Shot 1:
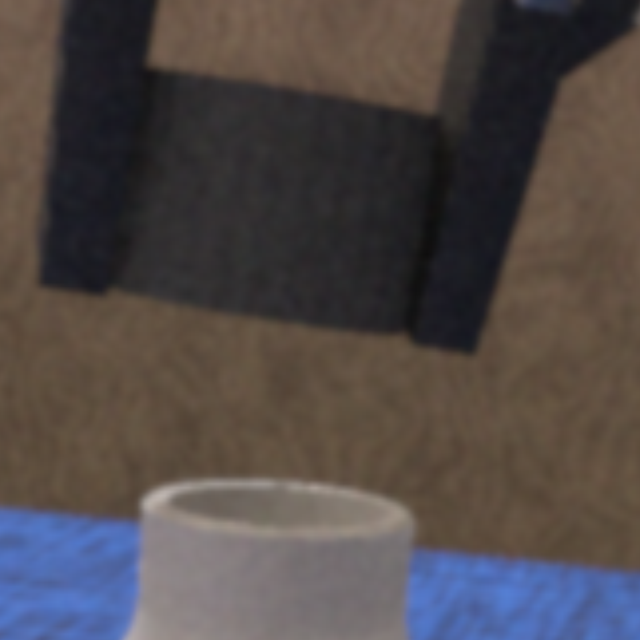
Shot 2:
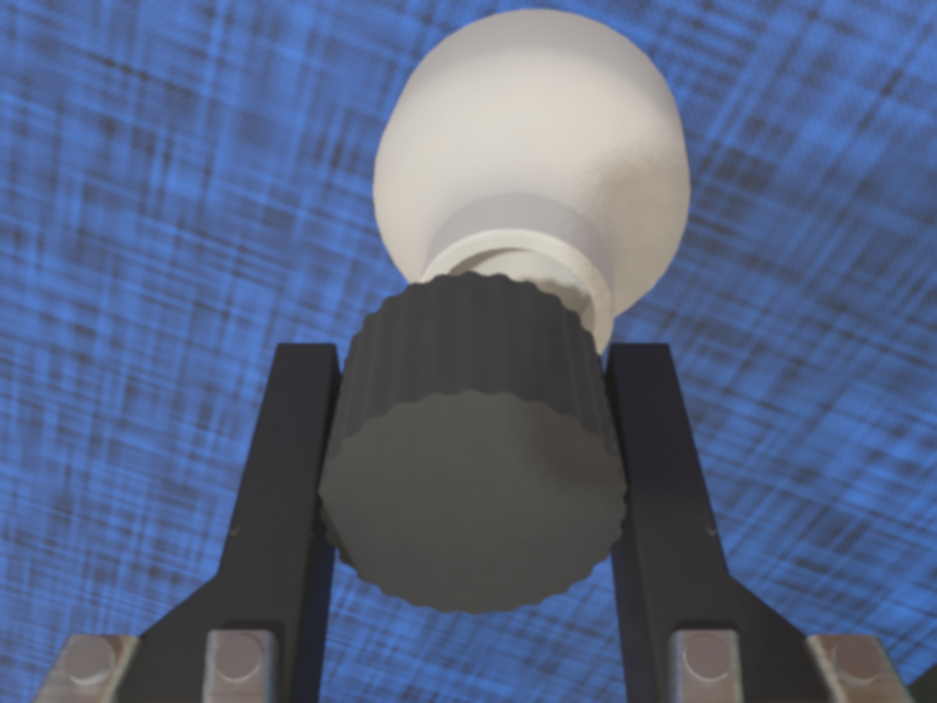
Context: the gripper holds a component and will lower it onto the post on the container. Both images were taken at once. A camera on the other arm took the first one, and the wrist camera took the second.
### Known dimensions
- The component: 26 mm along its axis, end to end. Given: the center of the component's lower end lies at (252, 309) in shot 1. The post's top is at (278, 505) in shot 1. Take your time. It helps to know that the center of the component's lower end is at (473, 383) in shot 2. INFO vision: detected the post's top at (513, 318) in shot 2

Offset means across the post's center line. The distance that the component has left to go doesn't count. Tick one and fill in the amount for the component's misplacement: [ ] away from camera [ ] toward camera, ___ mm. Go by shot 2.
Toward camera, 4.0 mm
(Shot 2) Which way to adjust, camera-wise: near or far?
Far.
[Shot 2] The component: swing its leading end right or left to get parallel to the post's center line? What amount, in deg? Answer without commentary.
6.1° right
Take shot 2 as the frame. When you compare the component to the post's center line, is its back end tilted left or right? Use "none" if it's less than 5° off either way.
right
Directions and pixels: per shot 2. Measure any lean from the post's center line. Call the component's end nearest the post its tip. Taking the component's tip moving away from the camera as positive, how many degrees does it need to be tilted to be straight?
-3.1°
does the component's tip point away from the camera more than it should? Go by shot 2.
yes
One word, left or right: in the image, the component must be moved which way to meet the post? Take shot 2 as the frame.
right
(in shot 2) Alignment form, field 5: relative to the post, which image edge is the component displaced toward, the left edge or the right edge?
Left edge
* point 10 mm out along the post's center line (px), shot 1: (283, 424)
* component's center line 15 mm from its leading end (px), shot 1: (272, 185)
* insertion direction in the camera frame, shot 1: [-0.06, 0.96, 0.28]
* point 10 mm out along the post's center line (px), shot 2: (508, 354)
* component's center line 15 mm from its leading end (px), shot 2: (473, 452)
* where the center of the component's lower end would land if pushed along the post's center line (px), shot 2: (488, 294)
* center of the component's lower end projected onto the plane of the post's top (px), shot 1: (240, 497)
